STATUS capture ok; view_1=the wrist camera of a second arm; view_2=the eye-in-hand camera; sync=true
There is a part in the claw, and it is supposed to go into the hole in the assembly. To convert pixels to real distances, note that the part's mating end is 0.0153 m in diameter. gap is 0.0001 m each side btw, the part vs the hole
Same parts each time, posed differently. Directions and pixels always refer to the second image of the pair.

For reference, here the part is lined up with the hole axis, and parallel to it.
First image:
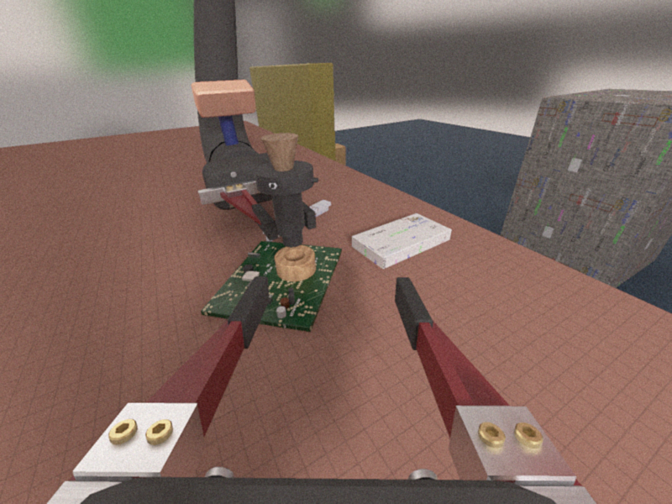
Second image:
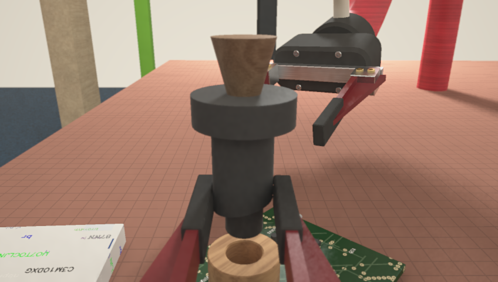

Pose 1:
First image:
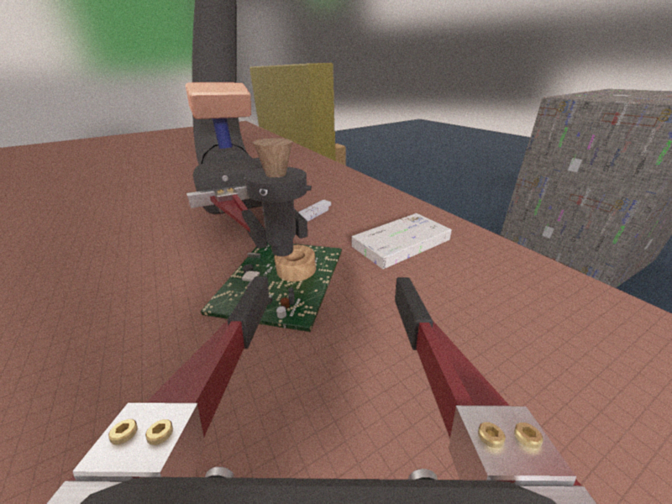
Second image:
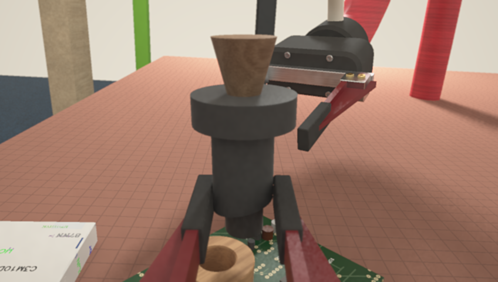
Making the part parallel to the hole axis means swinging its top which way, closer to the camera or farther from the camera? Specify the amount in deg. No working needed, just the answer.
0°
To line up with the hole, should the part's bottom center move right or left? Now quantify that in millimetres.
Left, 10 mm
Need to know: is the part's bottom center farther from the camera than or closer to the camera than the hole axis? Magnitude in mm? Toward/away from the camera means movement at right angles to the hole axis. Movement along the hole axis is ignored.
Farther, 6 mm
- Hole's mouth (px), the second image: [216, 257]
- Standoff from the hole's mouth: 10 mm

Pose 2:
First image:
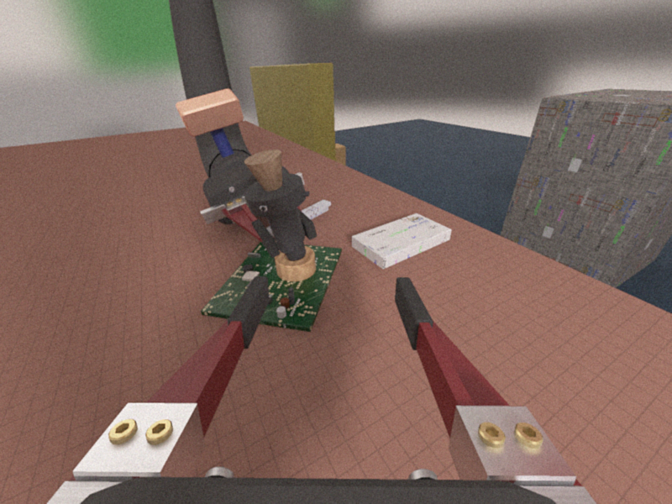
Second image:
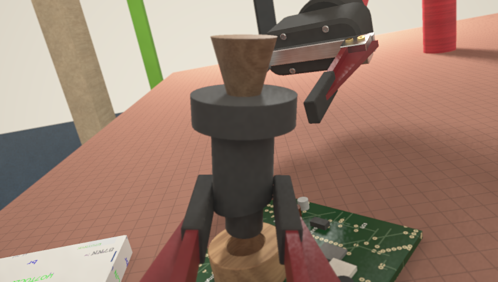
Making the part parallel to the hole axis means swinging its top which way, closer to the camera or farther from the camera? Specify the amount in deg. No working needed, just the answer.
Farther, 2°
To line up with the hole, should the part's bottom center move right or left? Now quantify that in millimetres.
Left, 1 mm
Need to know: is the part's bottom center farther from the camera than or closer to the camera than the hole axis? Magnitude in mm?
Farther, 5 mm
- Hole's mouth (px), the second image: [245, 242]
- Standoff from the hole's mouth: 3 mm

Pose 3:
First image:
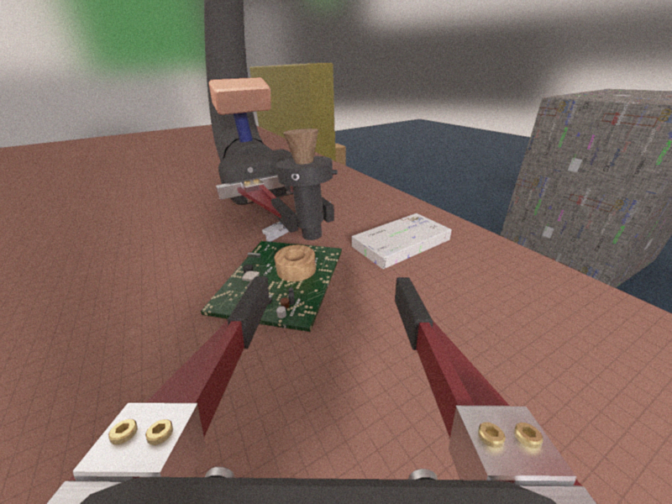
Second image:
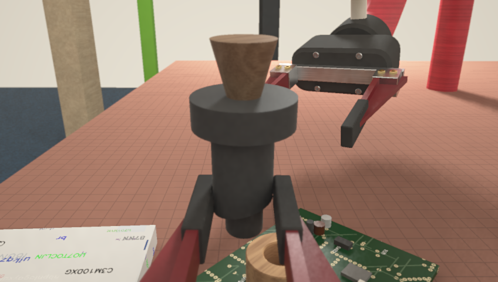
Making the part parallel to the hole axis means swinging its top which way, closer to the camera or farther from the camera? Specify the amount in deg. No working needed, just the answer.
Farther, 3°
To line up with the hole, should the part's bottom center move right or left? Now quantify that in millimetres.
Right, 16 mm
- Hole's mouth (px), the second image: [281, 252]
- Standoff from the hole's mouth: 12 mm

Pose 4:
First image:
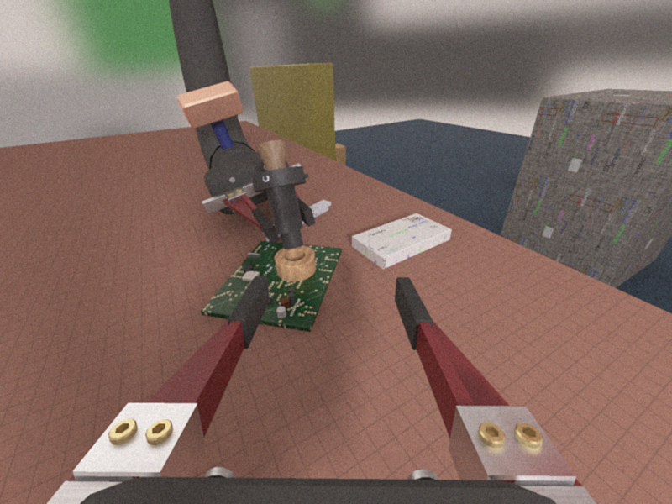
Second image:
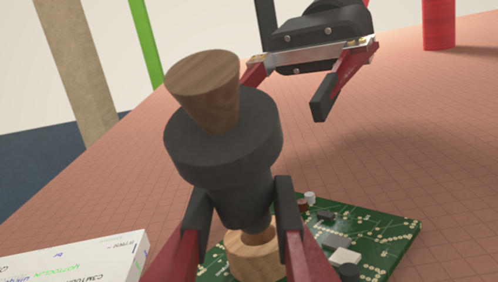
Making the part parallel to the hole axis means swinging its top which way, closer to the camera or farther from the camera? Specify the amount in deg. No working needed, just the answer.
Farther, 23°
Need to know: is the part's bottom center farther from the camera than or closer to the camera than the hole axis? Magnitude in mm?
0 mm
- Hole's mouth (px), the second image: [257, 233]
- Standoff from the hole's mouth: 7 mm

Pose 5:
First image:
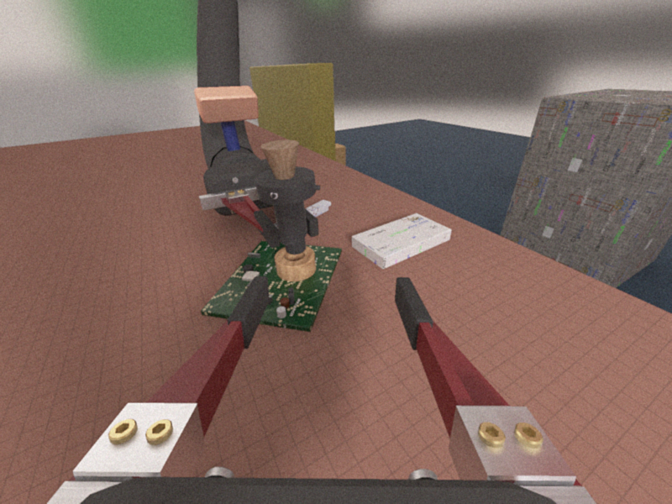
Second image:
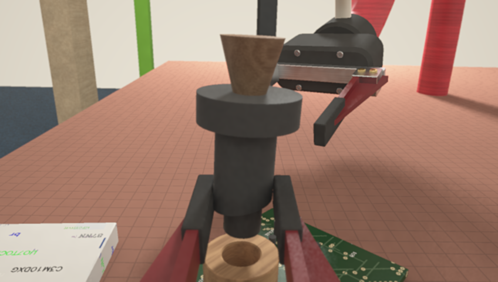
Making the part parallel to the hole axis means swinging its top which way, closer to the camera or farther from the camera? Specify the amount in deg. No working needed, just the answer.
Closer, 1°
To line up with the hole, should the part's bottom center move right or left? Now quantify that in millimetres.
0 mm
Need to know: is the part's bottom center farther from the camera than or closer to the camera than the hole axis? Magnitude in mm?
Farther, 5 mm
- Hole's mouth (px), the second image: [241, 253]
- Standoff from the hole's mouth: 8 mm
